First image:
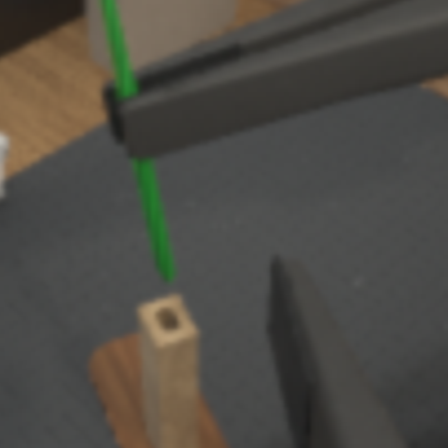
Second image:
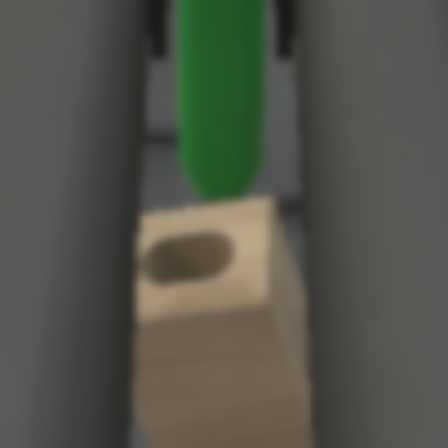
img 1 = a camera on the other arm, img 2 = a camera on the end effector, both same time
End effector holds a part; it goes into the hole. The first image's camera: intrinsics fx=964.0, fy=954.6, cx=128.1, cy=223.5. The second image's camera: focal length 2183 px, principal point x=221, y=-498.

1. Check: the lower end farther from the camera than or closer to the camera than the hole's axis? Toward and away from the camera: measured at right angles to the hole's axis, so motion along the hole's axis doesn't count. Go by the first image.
farther

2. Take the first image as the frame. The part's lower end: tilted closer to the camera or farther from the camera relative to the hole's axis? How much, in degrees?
closer, 11°

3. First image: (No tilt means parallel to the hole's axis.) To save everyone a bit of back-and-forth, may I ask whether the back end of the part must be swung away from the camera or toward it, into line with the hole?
Toward

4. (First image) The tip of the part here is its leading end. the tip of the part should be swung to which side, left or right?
left
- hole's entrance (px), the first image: x=167, y=319
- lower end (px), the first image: x=167, y=278
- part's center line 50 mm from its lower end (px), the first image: x=136, y=136
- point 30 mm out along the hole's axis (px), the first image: x=165, y=254
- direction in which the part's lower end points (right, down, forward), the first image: [0.19, 0.81, 0.55]
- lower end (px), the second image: x=221, y=191
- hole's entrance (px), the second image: x=187, y=257
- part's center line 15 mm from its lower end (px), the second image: x=221, y=70
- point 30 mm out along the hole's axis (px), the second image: x=110, y=41
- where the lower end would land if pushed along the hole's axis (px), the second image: x=249, y=272
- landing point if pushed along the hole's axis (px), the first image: x=168, y=302
